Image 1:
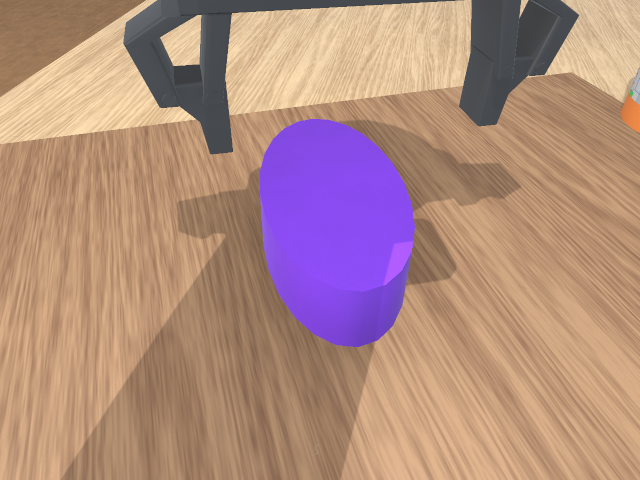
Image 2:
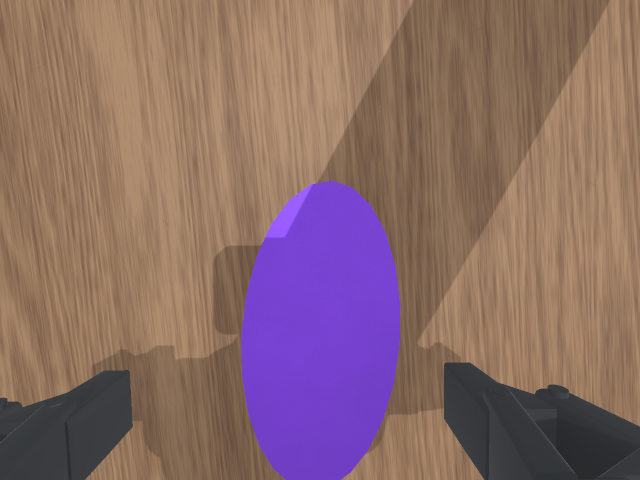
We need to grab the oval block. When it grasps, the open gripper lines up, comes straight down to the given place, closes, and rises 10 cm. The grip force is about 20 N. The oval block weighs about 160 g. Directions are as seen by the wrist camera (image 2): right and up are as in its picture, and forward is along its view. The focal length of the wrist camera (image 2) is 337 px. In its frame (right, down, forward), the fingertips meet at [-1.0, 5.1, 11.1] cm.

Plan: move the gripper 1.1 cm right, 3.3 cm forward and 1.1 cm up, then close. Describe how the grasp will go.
It's held firmly, and lifts cleanly.
